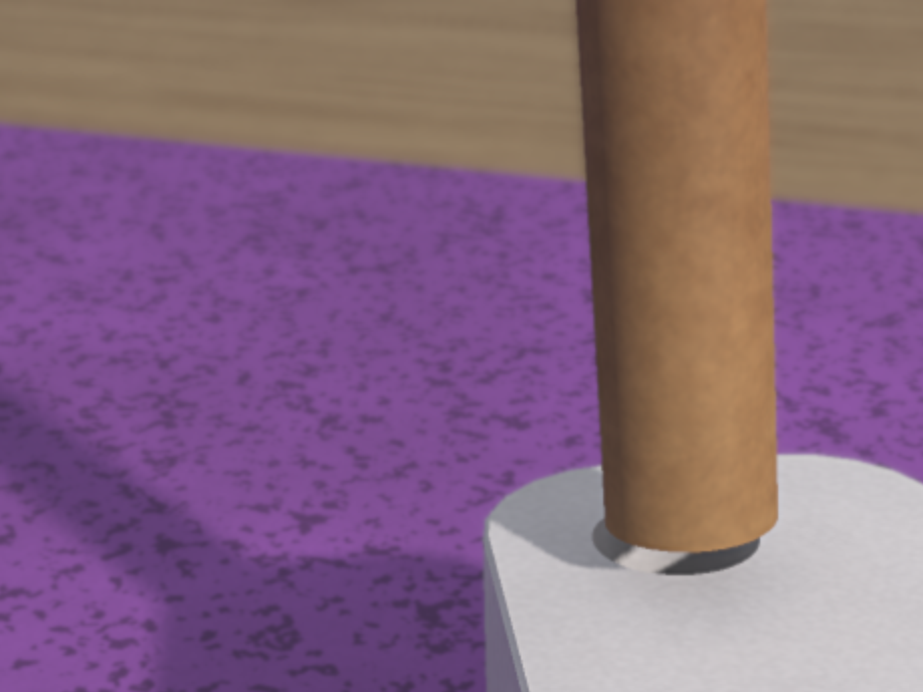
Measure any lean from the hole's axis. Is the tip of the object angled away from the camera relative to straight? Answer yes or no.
no
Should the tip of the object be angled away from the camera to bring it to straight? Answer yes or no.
yes
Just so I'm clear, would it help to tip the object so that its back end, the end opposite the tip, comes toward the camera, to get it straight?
Yes
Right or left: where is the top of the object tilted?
left
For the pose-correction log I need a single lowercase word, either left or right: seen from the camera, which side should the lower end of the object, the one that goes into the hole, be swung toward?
left
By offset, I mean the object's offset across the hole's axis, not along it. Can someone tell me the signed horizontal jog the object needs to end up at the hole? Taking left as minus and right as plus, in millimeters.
-1.1 mm
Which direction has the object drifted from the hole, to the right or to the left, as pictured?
It has drifted to the right.
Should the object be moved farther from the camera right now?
Yes
